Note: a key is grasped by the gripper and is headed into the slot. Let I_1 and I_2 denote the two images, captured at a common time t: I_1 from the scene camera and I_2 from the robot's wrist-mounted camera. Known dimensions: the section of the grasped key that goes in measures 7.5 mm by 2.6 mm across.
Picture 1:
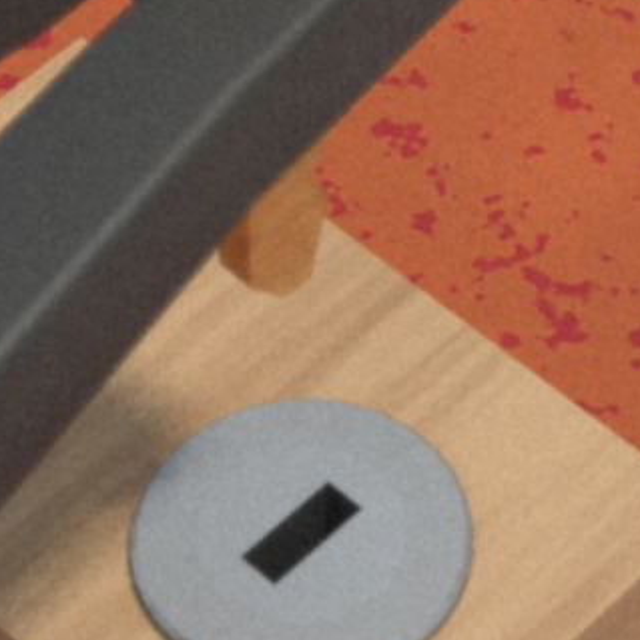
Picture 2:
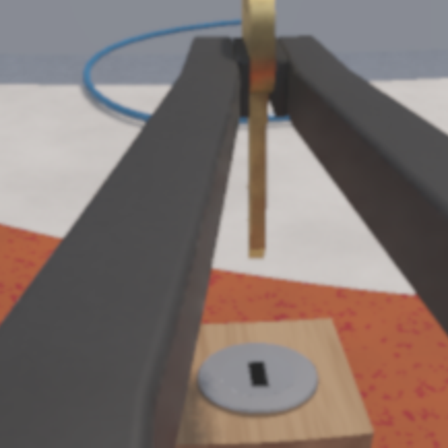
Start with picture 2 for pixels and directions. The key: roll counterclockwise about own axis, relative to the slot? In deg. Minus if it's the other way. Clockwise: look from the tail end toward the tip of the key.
-1
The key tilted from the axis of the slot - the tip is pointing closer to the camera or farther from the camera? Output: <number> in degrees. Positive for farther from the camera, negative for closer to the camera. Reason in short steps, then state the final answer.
Tip at (255, 256)
30 mm back along its center line: (257, 85)
If it were straight, that would be at (260, 88)
The difference has a component of 2.9 px farther from the camera
At about 1.55 px/mm, that's 2.9 / 1.55 = 1.9 mm
Its tail end leans asin(1.9 / 30) = 4° that way, so its tip points closer to the camera
So: -4
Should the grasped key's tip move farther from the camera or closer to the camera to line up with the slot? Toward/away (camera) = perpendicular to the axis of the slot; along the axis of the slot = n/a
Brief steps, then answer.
Picture 2: tip at (255, 256), slot at (258, 374)
Picture 1: tip at (282, 275), slot at (301, 533)
Let g be the gap along the axis, d the offset away from picture 2's camera, and s the offset to the right in picture 2
s ≈ -1.4 mm
In picture 2 it looks 20.4 mm out along the axis: 0.8 g + 0.6 d = 20.4
In picture 1 it looks 0.2 mm across the axis (right is positive): 0.83 d + 0.56 s = 0.2
Solving: g = 24.6 mm, d = 1.2 mm
So: Closer
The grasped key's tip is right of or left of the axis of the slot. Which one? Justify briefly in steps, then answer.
Tip at (255, 256), slot at (258, 374)
Gap along the axis ≈ 24.7 mm
Pushed straight in, it lands at (250, 370)
Its miss has a component of 7.4 px left
Scale that way ≈ 5.49 px/mm
Offset = 7.4 / 5.49 = 1.3 mm
So: Left
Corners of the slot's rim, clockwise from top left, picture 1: (239, 557), (328, 481), (363, 508), (274, 586)
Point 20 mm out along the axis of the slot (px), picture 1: (285, 347)
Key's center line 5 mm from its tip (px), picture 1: (281, 218)
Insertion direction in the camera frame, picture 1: [0.01, 0.58, 0.82]
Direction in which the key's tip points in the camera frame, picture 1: [-0.03, 0.62, 0.78]
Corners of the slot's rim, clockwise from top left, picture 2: (247, 362), (264, 361), (269, 386), (251, 387)
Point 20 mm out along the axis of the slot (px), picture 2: (262, 283)
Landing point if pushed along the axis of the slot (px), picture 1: (302, 510)
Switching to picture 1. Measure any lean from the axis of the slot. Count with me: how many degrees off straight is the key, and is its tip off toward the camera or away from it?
3 degrees, toward the camera.
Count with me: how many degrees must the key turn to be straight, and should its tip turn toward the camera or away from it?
3 degrees, away from the camera.
